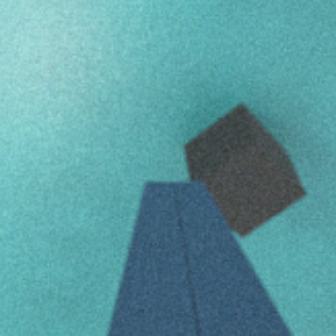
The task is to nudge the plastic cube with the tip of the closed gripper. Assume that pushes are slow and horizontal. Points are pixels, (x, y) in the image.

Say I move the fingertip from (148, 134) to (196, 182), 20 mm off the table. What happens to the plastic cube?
It slides, and turns counterclockwise by about 30° (seen from above).
